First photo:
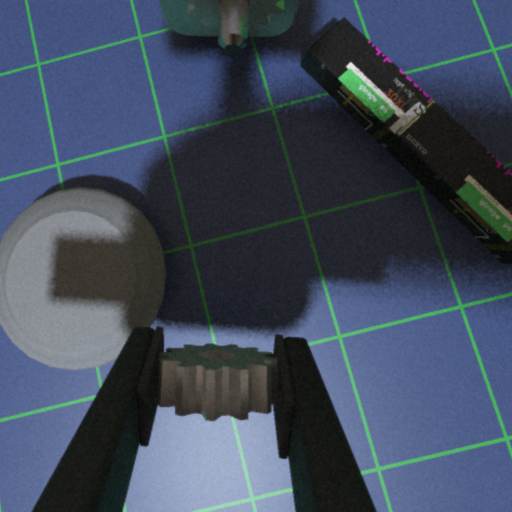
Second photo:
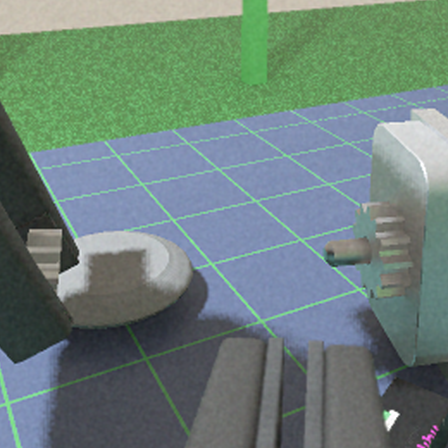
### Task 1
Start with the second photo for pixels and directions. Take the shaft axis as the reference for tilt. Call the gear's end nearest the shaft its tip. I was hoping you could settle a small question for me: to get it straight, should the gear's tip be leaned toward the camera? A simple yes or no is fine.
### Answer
Yes
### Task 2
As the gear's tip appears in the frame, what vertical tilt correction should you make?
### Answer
Tip tilted up
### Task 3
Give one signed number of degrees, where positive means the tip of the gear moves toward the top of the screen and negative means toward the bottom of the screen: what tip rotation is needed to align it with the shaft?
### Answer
5
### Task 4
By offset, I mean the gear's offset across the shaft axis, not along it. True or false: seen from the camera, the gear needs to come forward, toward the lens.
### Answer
True
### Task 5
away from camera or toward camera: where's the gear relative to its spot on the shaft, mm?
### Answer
away from camera, 0.9 mm
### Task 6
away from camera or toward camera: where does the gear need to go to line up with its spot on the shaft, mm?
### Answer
toward camera, 0.9 mm
